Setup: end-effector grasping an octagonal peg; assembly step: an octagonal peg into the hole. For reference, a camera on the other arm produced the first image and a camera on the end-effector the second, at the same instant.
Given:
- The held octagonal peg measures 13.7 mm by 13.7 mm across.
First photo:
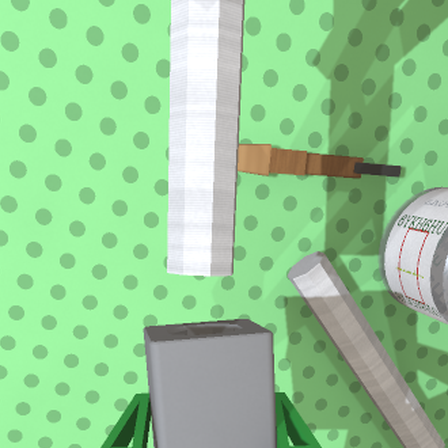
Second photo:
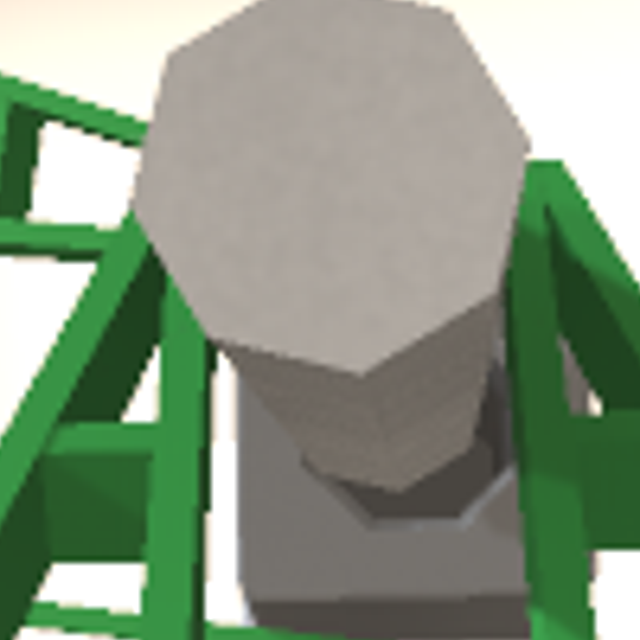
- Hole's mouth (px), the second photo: x=413, y=417
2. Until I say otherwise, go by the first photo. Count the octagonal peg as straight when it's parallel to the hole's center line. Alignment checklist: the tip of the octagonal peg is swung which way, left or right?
left
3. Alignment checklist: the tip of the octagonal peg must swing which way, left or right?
right
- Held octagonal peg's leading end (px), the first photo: x=200, y=273
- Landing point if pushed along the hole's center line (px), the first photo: x=204, y=330
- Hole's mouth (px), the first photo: x=204, y=329
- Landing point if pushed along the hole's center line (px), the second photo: x=382, y=414
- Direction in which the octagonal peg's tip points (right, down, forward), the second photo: [0.02, 0.16, 0.99]
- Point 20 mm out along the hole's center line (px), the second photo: x=417, y=369
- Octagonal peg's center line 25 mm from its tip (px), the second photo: x=374, y=352
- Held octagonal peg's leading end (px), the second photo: x=382, y=385
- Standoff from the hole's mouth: 1.24 cm
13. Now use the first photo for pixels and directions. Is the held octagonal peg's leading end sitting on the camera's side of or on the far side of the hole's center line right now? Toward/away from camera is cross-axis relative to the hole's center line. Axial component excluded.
Camera's side
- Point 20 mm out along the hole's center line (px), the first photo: x=198, y=237
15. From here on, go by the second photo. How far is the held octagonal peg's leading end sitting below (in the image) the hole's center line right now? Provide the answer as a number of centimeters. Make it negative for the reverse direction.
-0.02
